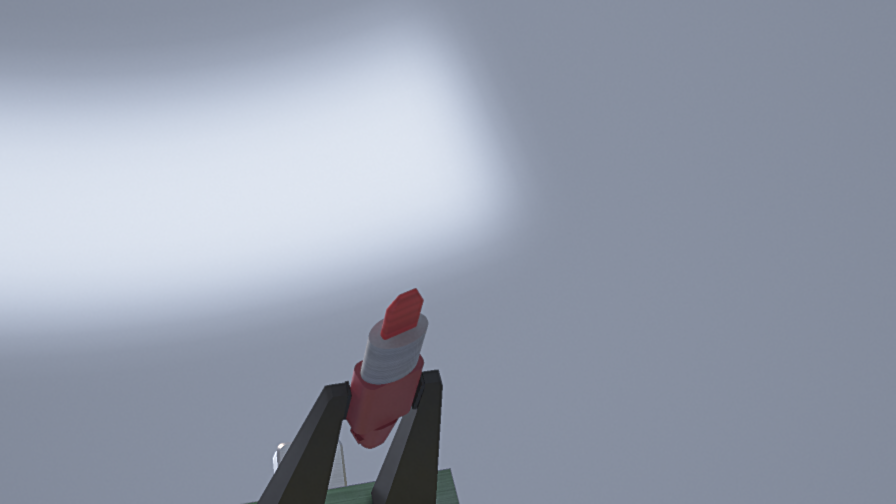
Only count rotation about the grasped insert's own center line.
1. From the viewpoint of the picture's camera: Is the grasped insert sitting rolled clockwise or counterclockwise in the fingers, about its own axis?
counterclockwise

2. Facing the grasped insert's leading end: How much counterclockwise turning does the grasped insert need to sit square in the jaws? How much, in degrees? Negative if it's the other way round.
-18
